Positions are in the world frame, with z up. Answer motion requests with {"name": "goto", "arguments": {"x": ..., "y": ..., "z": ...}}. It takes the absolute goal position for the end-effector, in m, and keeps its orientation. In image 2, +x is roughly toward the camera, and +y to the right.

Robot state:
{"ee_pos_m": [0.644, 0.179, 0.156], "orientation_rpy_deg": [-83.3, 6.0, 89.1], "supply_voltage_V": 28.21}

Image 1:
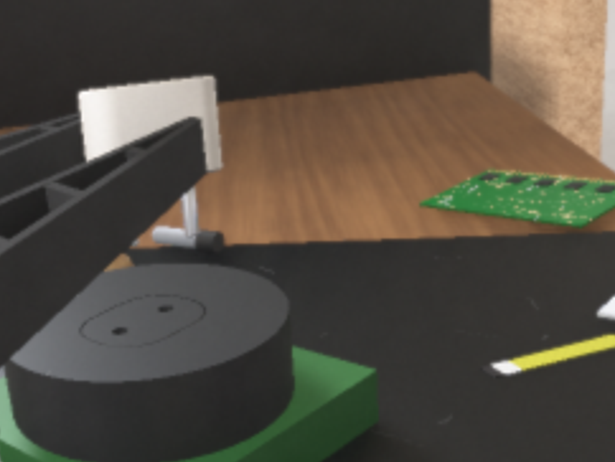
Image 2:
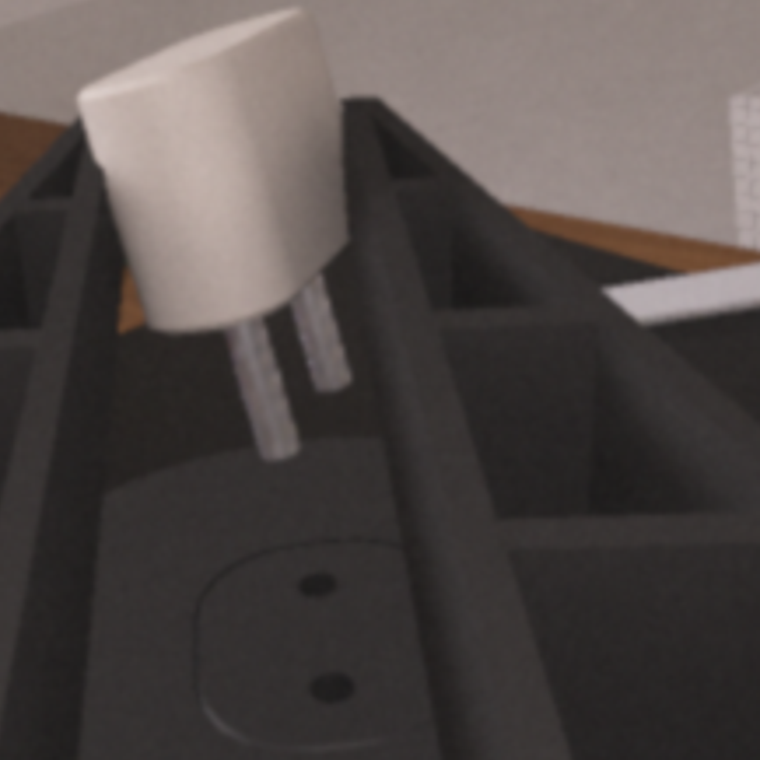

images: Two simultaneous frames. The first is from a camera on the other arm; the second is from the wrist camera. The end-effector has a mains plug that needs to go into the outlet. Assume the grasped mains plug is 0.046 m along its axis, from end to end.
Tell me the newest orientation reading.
[-83.3, 6.0, 89.1]

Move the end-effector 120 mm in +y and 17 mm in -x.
{"name": "goto", "arguments": {"x": 0.627, "y": 0.299, "z": 0.156}}

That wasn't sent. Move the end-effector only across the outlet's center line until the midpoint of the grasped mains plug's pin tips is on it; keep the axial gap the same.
{"name": "goto", "arguments": {"x": 0.653, "y": 0.177, "z": 0.156}}
